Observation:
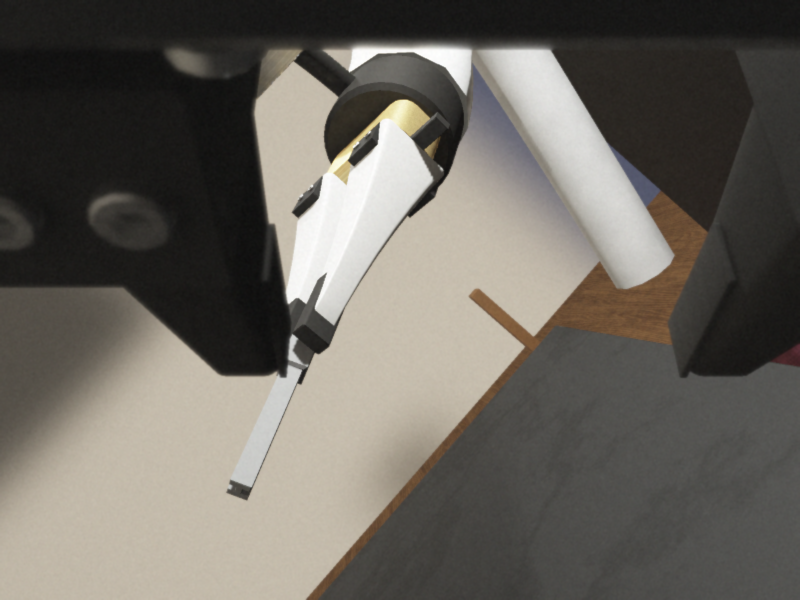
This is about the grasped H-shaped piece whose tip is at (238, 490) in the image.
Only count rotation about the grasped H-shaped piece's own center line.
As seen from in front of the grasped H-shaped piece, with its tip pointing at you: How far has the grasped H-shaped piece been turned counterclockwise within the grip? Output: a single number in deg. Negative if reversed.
+25
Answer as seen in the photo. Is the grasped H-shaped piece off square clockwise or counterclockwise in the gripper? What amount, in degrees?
Counterclockwise, 25 degrees
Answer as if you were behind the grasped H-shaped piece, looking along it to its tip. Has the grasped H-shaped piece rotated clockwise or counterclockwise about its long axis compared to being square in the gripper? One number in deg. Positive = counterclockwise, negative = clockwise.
-25
